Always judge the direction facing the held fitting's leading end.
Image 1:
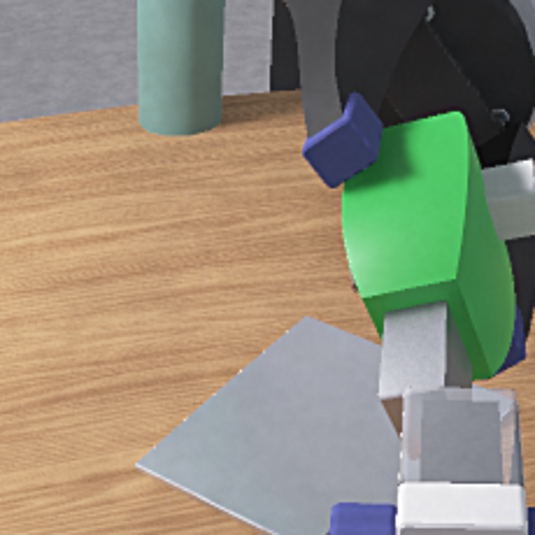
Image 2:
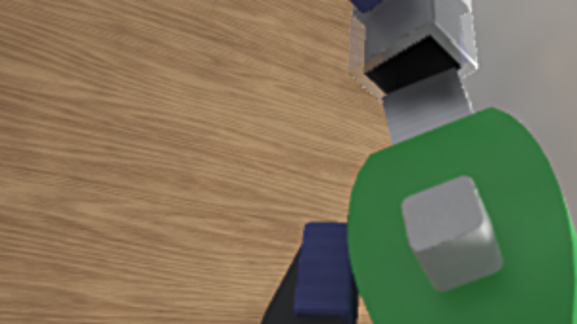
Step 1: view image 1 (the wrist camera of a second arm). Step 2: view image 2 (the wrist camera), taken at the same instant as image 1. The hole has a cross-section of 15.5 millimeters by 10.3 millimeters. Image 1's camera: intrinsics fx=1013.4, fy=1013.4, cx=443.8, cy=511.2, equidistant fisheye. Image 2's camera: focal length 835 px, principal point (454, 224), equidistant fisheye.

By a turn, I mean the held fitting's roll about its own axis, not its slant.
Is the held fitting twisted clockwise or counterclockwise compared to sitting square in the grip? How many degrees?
clockwise, 19 degrees

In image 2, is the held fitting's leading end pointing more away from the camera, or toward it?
away
